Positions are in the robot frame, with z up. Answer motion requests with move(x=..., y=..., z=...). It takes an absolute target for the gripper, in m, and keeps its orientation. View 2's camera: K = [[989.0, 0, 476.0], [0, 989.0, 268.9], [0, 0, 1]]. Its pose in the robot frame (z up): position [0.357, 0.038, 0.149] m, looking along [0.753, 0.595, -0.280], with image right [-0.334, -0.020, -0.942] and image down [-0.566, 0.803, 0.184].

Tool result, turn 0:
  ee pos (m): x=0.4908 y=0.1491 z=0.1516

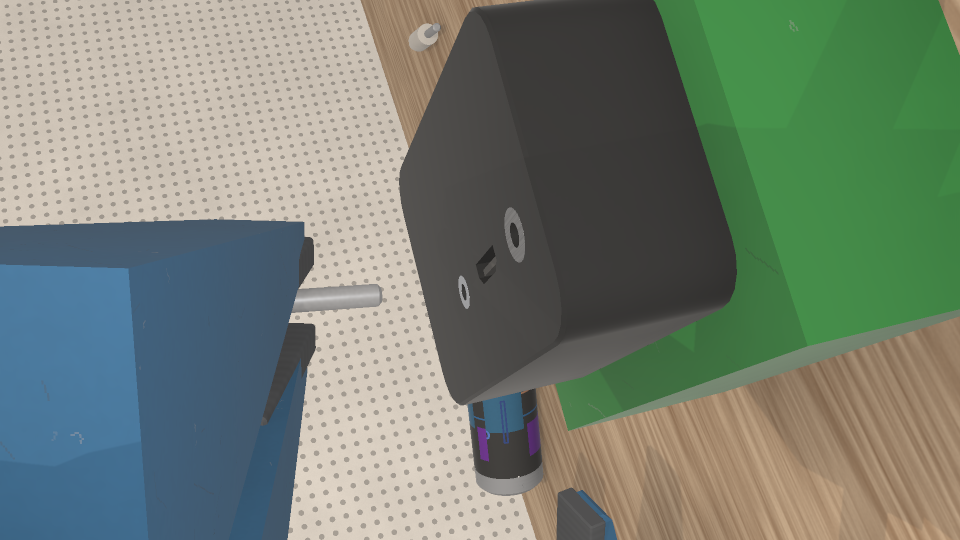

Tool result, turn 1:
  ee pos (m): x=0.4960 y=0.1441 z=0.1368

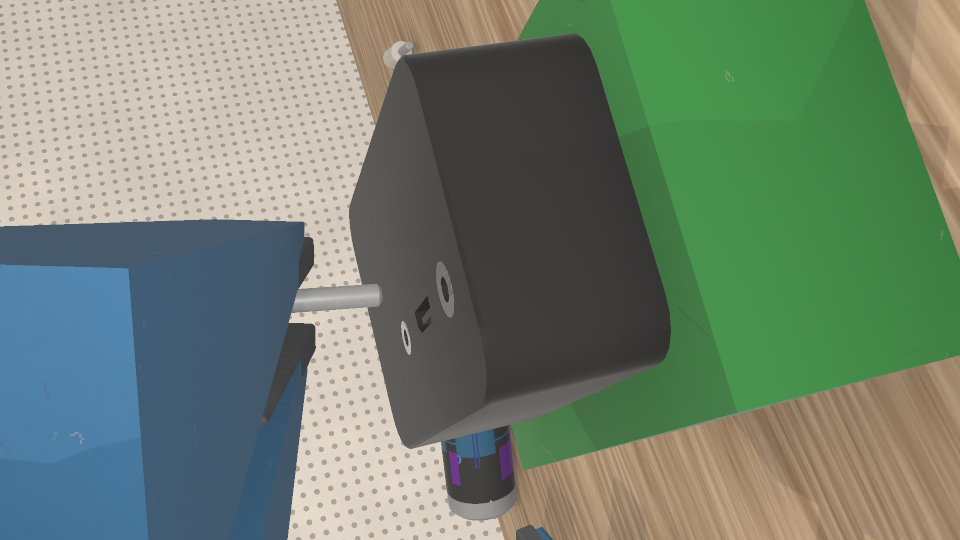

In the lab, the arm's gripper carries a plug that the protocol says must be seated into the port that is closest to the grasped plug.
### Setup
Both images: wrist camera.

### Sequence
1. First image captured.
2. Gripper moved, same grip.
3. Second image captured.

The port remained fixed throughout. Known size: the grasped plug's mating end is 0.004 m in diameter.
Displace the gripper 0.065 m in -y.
move(x=0.4960, y=0.0791, z=0.1368)

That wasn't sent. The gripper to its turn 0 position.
move(x=0.4908, y=0.1491, z=0.1516)
